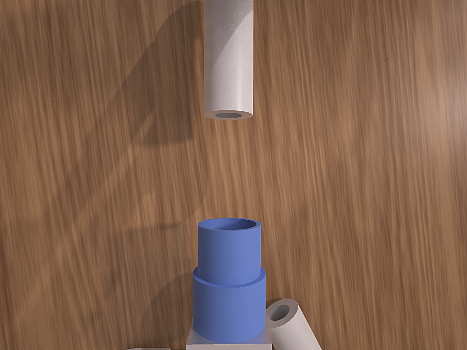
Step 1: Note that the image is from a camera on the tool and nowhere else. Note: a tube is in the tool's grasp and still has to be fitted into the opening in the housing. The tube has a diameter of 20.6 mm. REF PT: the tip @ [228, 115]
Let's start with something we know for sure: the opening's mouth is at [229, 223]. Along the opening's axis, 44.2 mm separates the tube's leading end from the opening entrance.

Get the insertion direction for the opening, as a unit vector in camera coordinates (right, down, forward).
[0.00, 1.00, 0.03]
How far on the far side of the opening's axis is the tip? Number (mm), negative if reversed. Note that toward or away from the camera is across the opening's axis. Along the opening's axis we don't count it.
6.7
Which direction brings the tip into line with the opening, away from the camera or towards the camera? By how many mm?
Towards, 6.7 mm
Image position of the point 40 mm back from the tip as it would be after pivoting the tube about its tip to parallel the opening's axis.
[228, 19]
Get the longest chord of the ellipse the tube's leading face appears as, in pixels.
49 px
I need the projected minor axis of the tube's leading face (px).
10 px
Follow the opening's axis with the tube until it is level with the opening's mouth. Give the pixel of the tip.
[228, 220]
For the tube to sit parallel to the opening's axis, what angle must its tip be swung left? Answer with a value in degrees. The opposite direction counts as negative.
0
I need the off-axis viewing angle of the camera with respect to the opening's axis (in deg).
78°
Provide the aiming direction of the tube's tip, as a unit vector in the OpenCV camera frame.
[0.00, 1.00, 0.03]
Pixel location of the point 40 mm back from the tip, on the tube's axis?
[228, 19]
